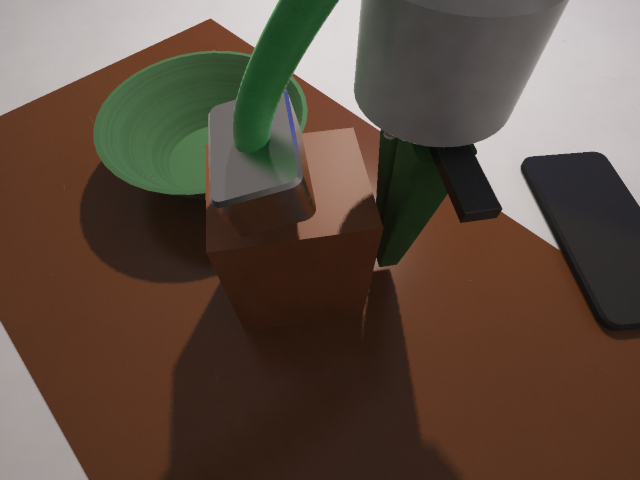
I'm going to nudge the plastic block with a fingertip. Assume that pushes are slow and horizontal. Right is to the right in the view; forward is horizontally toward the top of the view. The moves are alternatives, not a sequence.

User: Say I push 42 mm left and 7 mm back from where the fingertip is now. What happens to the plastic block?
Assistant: It slides along with almost no turn.

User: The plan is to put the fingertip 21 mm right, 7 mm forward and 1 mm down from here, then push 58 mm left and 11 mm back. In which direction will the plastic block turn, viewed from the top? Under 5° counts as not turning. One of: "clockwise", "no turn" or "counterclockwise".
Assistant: no turn

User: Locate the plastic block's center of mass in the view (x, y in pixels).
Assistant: (293, 239)

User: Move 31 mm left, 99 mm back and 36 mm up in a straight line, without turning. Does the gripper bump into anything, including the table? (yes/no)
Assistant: yes

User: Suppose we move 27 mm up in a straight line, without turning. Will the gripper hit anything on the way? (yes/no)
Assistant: no

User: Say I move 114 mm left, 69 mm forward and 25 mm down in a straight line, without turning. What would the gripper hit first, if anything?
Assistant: The plastic block
